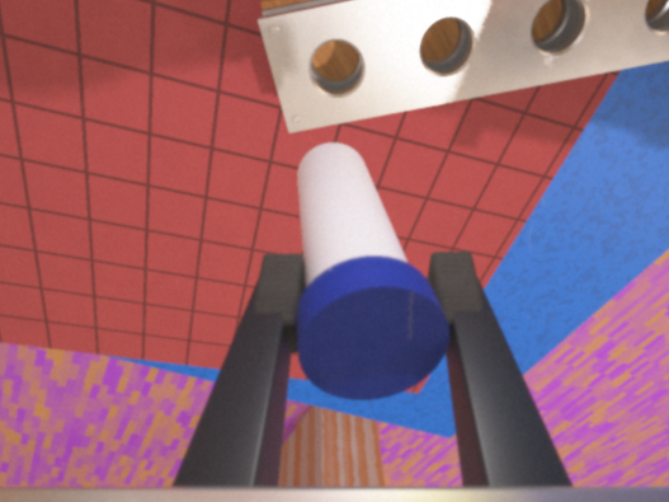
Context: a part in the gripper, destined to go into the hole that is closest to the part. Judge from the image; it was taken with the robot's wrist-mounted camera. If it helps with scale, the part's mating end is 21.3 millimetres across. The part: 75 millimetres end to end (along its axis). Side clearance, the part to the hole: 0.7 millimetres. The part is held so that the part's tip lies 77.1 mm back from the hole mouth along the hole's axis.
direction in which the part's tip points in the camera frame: [-0.14, -0.52, 0.84]
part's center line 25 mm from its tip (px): (341, 212)
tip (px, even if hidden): (331, 175)

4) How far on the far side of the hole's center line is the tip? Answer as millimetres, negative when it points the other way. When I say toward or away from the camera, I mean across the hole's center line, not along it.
+9.6

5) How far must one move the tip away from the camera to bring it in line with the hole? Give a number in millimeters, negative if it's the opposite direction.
-9.6

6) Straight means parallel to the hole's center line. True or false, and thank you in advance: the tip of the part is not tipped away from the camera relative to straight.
False
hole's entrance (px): (337, 69)
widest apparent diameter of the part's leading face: 62 px
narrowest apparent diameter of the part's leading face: 57 px
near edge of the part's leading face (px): (328, 145)
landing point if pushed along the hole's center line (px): (326, 92)

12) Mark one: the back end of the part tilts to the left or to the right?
right

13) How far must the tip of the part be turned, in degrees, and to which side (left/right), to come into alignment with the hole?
4 degrees, right
